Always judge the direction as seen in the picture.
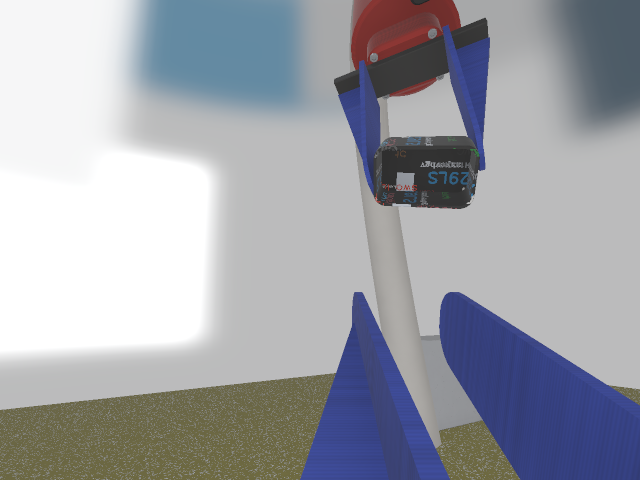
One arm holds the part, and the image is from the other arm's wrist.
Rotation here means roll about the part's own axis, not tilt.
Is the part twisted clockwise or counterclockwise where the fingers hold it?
clockwise
